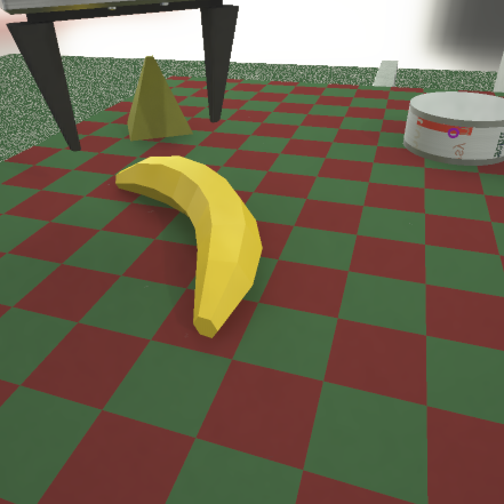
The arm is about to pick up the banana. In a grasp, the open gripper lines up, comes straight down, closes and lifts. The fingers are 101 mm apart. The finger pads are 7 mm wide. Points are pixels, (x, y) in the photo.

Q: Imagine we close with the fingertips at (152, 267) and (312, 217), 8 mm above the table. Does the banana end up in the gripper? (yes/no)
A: yes
